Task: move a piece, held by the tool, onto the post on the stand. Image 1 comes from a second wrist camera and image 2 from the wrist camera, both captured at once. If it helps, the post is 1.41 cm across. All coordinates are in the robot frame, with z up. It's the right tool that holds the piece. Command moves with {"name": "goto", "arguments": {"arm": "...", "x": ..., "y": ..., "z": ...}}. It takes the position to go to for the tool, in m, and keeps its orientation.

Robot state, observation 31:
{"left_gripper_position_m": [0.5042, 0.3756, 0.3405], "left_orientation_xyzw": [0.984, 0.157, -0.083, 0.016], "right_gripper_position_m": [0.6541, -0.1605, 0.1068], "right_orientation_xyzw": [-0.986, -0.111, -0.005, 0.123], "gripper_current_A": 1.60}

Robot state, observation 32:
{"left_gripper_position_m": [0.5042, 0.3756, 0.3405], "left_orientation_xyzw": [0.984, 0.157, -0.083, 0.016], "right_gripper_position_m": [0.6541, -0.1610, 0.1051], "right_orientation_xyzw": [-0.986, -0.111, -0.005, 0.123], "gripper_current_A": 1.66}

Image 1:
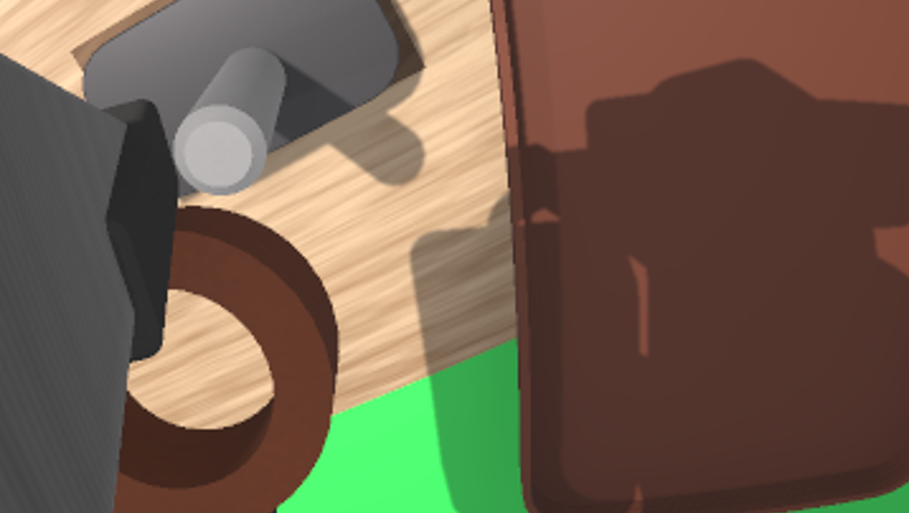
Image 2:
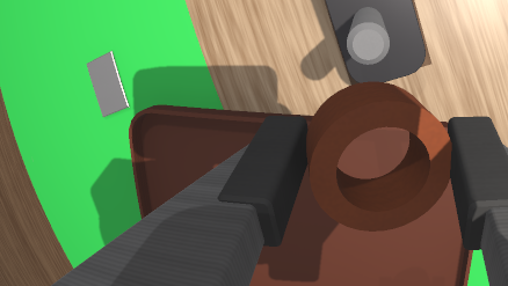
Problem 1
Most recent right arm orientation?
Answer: [-0.986, -0.111, -0.005, 0.123]
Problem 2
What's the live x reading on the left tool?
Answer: 0.5042 m
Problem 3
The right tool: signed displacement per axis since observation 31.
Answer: [0.0000, -0.0005, -0.0017]
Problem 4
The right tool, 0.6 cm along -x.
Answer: {"name": "goto", "arguments": {"arm": "right", "x": 0.6481, "y": -0.1610, "z": 0.1051}}
